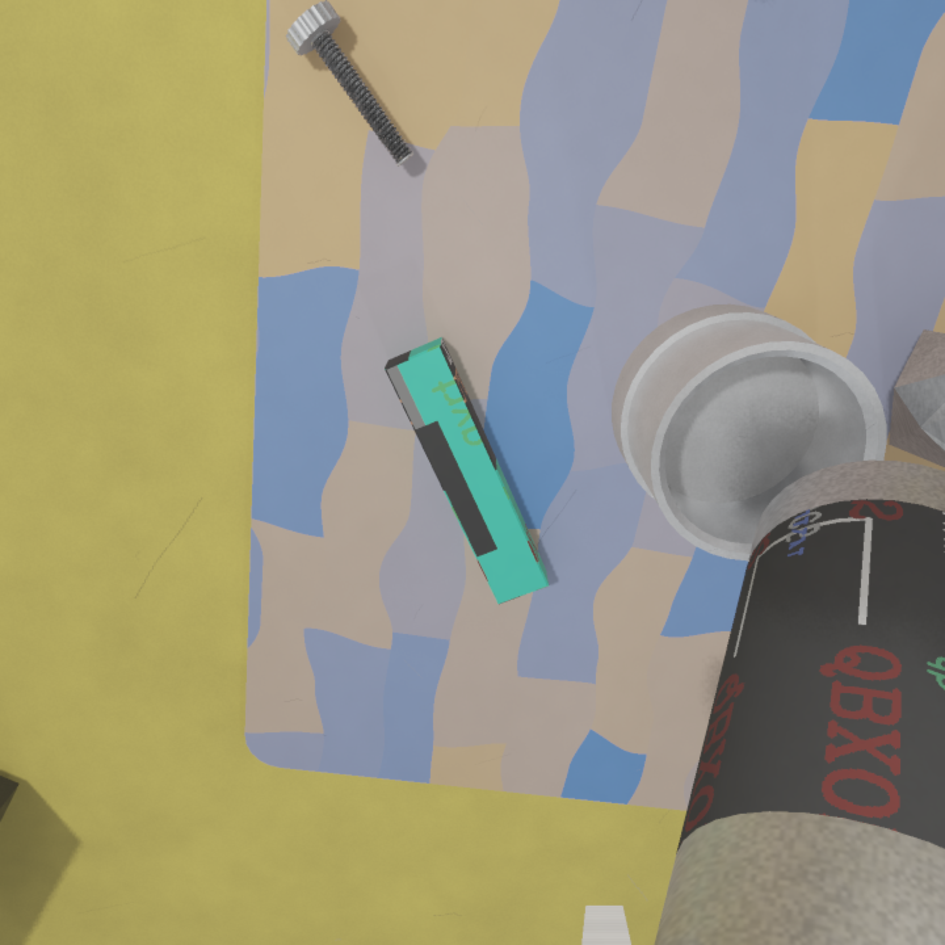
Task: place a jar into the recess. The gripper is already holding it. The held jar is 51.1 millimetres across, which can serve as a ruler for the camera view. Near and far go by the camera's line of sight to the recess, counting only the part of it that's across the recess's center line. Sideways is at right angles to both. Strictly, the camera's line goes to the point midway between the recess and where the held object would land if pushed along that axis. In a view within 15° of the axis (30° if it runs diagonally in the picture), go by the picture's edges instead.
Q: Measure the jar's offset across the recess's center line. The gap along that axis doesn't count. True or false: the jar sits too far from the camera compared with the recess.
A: True
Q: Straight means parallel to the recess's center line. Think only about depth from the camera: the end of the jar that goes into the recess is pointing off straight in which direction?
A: Away from the camera
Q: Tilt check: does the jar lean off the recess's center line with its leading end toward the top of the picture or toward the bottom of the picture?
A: Up
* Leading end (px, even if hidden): (879, 553)
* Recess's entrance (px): (767, 457)
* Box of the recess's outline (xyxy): [666, 358, 869, 546]
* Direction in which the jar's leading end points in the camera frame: [0.43, -0.56, 0.71]
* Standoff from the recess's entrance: 37 mm
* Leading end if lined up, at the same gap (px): (833, 517)
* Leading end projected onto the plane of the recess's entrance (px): (807, 487)
